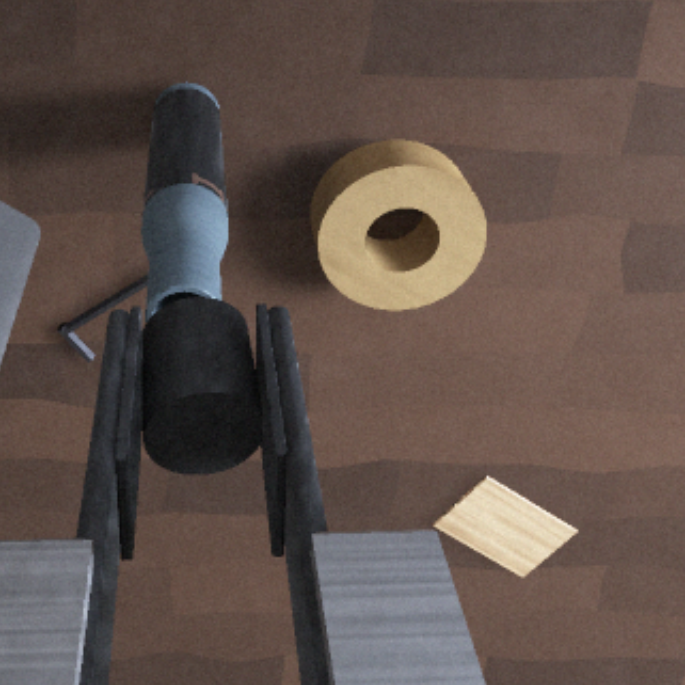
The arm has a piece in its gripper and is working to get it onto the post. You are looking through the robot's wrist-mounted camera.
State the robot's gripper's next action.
Tilt the piece's rear end 5° left and 7° closer to the camera, pivoting on its leading end. Move the piece 1.9 mm left and 3.8 mm farther from the camera. Then push it straight on.
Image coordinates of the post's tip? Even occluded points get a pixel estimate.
[183, 318]
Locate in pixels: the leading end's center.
[194, 335]
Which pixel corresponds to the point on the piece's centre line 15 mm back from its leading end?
[203, 417]
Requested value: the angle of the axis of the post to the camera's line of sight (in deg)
41°
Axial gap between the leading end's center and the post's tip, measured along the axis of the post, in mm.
8.4 mm
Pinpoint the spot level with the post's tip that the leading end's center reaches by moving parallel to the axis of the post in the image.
[194, 301]
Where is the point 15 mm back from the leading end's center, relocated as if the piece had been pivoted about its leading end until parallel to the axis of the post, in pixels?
[195, 409]
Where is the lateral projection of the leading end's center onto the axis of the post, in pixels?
[183, 353]
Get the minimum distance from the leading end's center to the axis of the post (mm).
4.2 mm
